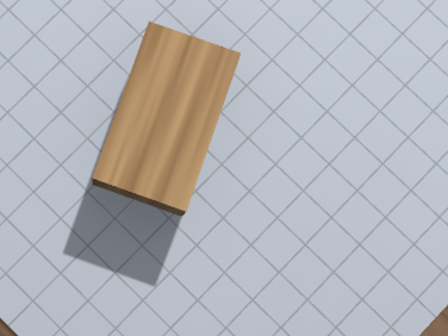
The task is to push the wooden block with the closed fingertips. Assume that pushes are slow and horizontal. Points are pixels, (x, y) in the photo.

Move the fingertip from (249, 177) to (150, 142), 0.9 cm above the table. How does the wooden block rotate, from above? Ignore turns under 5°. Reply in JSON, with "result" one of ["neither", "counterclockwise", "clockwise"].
{"result": "clockwise"}
